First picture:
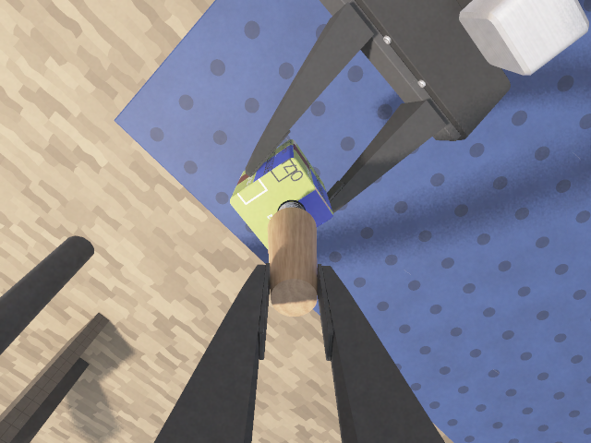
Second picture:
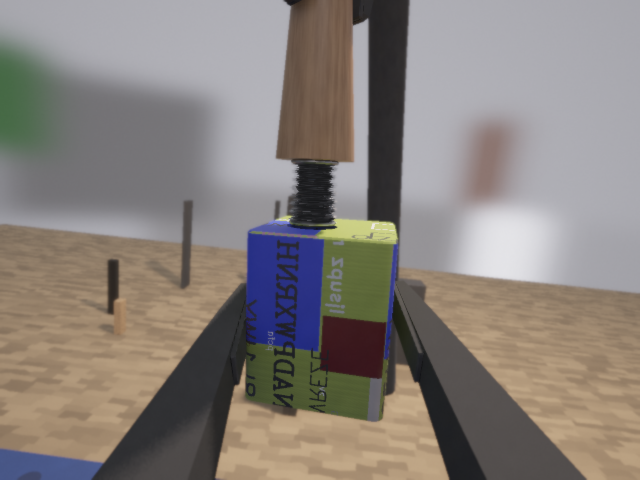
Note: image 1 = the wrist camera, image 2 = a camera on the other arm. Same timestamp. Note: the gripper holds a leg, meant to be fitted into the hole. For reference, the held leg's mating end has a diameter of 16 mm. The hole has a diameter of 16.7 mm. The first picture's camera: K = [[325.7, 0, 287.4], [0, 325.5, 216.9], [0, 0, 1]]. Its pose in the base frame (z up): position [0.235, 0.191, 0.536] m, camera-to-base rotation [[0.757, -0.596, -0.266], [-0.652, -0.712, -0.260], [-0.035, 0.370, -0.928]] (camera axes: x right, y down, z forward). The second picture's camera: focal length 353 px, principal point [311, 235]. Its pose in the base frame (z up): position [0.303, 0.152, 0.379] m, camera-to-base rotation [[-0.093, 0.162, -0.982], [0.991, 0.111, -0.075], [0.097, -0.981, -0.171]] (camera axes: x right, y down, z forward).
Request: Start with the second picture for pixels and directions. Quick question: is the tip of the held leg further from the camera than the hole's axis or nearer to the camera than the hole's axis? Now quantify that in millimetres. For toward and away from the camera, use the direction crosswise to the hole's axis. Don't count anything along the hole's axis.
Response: 0.1 mm further
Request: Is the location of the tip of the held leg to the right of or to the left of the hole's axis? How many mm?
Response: 0.0 mm
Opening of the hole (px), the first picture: [291, 213]
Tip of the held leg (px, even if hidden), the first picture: [291, 213]
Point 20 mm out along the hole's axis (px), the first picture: [291, 228]
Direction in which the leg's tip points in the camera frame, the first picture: [0.00, -0.41, 0.91]
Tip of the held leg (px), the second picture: [312, 223]
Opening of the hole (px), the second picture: [312, 225]
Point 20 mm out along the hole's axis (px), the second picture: [315, 164]
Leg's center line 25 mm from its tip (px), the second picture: [315, 145]
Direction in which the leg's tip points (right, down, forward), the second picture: [-0.04, 0.99, 0.17]
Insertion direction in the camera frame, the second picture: [-0.04, 0.99, 0.16]
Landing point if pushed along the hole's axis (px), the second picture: [312, 225]
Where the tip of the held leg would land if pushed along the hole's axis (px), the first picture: [291, 213]
